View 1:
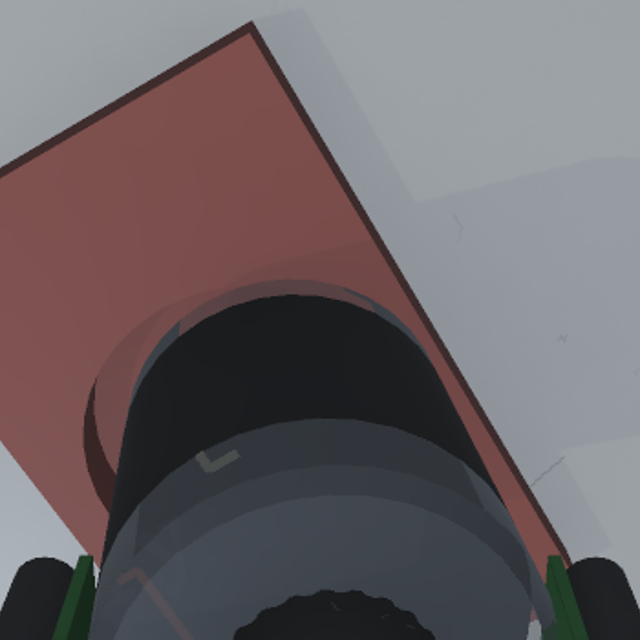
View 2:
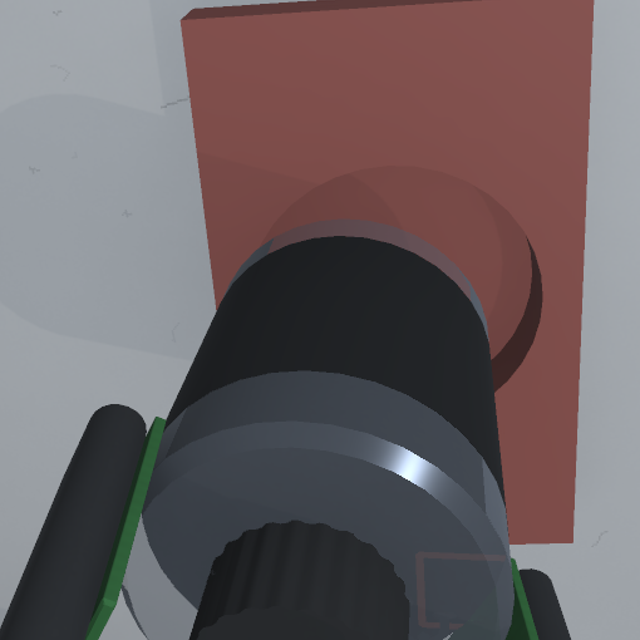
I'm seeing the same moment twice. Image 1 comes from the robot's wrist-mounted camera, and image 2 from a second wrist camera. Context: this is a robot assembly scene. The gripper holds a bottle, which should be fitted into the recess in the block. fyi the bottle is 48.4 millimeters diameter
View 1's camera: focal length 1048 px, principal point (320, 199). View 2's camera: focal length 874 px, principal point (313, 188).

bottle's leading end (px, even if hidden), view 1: (286, 424)
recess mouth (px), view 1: (253, 442)
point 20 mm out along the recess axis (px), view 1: (249, 516)
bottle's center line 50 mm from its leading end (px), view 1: (319, 634)
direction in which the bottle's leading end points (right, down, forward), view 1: [-0.10, -0.25, 0.96]
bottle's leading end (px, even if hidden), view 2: (352, 336)
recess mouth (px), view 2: (394, 304)
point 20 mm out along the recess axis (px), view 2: (399, 362)
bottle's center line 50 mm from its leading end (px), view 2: (317, 541)
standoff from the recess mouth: 0.6 cm
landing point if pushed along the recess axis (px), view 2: (352, 320)
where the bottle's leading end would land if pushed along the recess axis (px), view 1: (286, 405)

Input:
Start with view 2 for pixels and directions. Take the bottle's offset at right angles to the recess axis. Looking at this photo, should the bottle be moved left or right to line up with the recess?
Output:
It should be moved right.

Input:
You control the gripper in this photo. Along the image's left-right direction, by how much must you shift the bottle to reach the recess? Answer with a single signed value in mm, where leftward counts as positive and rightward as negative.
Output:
-8 mm

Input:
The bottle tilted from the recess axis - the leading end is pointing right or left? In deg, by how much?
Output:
right, 5 degrees

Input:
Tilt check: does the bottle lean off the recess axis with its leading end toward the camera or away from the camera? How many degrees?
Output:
toward, 1 degree

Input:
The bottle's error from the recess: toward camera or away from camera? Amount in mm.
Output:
Away from camera, 3 mm.
